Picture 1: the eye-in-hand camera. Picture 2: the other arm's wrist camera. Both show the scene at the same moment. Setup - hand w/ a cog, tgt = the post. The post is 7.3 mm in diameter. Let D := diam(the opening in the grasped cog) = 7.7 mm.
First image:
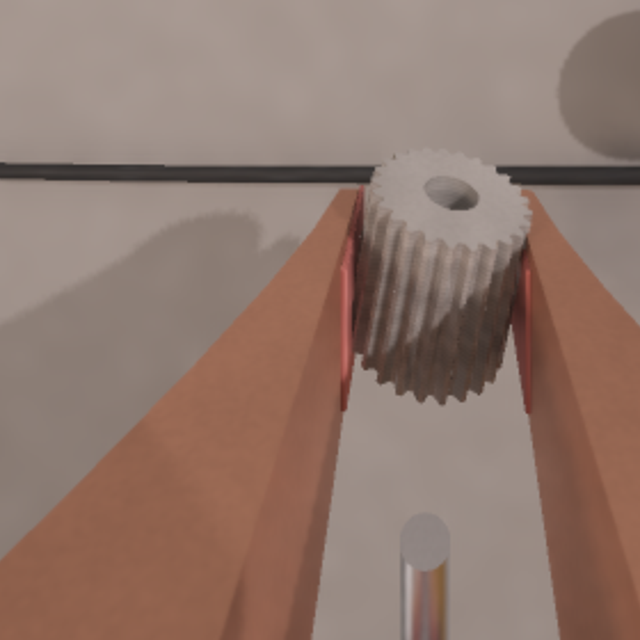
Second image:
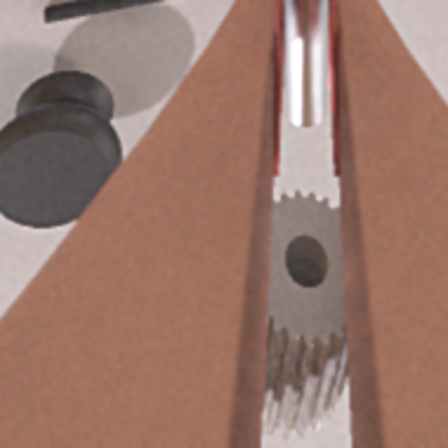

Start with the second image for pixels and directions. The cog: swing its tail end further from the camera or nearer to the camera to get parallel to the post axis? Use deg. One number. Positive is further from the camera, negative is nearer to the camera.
0
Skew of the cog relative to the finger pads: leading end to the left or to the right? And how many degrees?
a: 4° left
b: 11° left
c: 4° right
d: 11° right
d
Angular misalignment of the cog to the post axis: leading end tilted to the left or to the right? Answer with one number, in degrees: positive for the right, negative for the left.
11
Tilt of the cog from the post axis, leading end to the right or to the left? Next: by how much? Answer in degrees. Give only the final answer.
right, 11°
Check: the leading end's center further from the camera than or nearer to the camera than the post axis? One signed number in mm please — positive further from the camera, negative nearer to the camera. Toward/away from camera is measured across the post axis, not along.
0
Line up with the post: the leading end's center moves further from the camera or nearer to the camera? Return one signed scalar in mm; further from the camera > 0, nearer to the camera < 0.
0
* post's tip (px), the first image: [425, 540]
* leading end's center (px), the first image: [424, 329]
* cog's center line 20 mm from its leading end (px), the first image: [451, 192]
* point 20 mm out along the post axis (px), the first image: [424, 407]
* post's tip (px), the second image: [306, 105]
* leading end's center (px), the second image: [306, 260]
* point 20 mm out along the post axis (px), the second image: [306, 205]
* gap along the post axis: 32 mm
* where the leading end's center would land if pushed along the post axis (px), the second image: [306, 105]
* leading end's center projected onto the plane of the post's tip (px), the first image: [424, 541]
